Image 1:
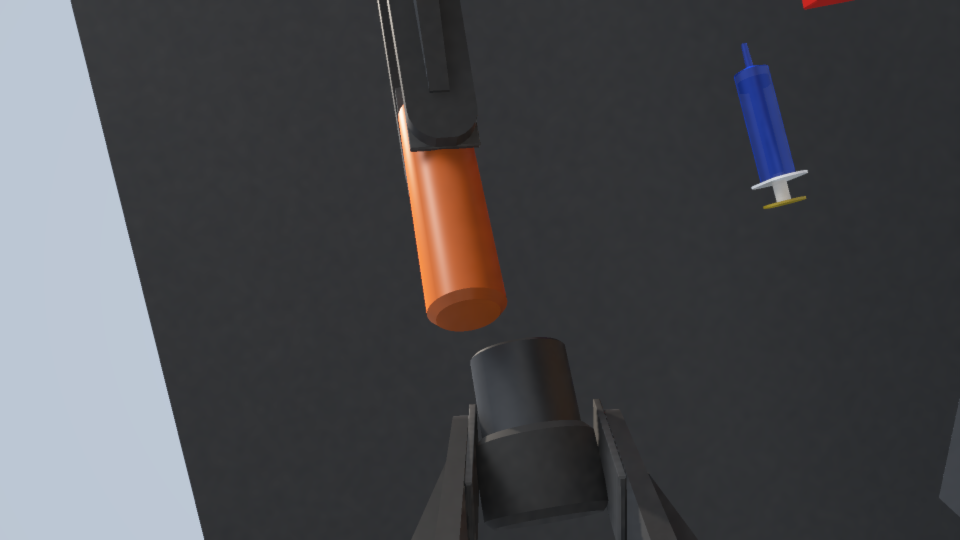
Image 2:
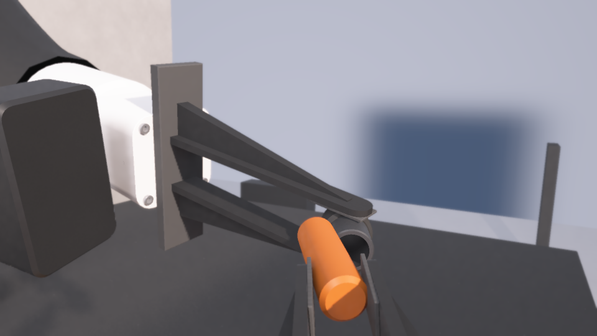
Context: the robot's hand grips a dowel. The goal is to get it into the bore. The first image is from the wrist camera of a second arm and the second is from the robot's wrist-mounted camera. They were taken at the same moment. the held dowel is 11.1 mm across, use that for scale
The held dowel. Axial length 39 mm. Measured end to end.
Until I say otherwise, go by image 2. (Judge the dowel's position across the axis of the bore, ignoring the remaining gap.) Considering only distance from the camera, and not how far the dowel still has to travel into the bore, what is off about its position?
It is too close to the camera
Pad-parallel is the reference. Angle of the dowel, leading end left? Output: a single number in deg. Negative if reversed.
8.3
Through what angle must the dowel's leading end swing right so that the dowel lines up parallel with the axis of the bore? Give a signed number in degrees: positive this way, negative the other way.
8.3
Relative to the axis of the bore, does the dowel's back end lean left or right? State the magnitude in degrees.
right, 8.3°
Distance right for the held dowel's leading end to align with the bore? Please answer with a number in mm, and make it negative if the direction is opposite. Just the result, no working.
9.9
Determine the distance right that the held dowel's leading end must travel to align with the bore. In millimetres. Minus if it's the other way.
9.9
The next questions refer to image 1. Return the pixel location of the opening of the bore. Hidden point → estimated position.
(517, 352)
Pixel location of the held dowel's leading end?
(468, 315)
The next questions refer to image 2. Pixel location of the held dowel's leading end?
(315, 233)
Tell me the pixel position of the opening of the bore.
(351, 251)
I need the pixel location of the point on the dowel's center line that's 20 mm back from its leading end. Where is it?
(328, 262)
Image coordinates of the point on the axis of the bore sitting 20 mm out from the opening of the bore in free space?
(359, 283)
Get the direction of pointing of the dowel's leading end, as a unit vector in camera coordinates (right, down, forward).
[-0.13, -0.23, 0.96]
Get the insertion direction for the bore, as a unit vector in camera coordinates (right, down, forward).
[0.01, -0.24, 0.97]
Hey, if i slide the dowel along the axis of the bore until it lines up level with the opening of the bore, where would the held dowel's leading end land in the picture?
(315, 229)
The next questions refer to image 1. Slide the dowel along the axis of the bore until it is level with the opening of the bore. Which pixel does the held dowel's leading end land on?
(471, 335)
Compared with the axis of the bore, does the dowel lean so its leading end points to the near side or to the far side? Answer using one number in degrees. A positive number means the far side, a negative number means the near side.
-8.2
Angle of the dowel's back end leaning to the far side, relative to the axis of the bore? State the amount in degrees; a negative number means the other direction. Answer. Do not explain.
8.2
